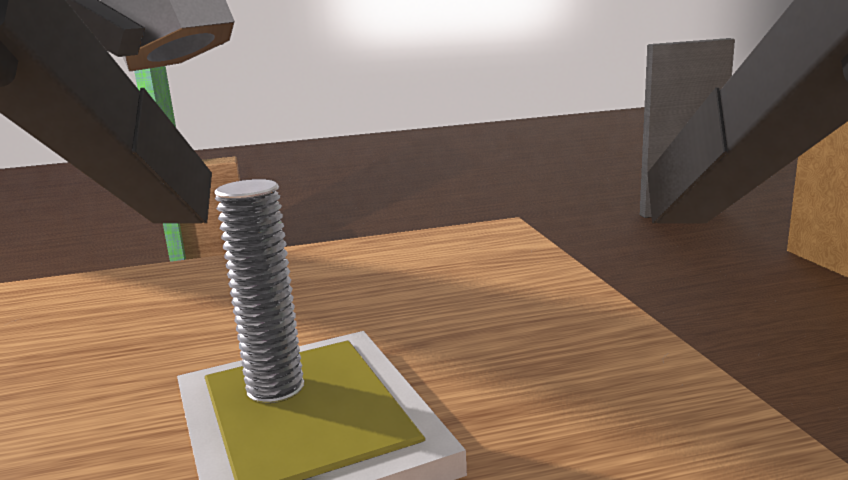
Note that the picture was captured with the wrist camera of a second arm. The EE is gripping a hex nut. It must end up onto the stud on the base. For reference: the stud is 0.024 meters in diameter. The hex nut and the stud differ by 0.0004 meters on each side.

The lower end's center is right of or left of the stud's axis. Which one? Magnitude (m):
Left, 0.0152 m
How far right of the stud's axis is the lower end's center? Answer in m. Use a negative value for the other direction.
-0.0152
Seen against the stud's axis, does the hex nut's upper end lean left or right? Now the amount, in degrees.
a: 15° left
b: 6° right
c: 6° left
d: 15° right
a
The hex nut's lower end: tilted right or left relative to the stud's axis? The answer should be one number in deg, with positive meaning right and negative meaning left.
+15
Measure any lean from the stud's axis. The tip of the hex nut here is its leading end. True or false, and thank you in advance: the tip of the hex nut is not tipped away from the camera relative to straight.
True
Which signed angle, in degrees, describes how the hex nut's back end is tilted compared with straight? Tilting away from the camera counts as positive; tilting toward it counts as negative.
+16°
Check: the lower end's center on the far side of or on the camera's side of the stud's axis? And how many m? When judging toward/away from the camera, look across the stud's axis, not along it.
Far side, 0.0089 m
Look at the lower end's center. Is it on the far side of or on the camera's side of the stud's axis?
Far side
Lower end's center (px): (181, 47)
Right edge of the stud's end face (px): (275, 182)
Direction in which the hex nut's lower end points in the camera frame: [0.37, 0.92, 0.12]
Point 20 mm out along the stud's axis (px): (238, 133)
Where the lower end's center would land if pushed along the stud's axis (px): (204, 186)
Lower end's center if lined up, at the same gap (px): (226, 45)
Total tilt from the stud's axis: 22°
